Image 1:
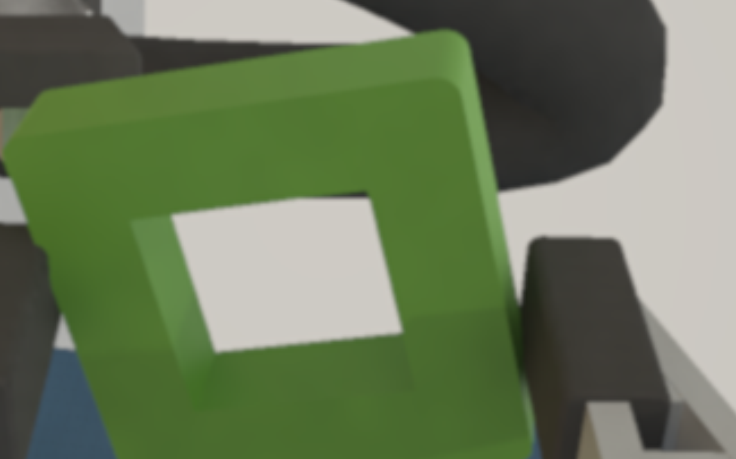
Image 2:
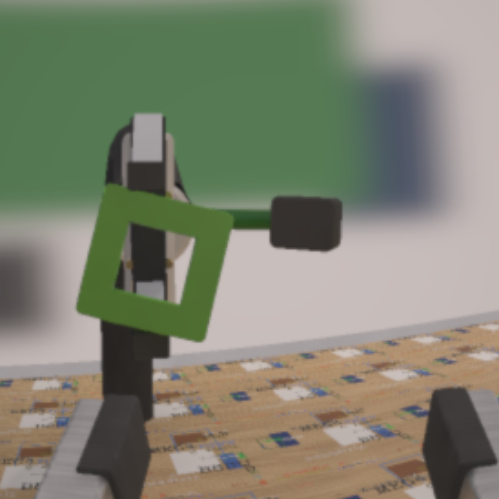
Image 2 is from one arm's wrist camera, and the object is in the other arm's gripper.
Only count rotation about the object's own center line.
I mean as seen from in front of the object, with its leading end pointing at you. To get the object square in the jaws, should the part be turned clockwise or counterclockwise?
Counterclockwise

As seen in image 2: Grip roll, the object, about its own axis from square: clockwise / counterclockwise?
Clockwise

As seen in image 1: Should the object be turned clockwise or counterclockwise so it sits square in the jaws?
Clockwise
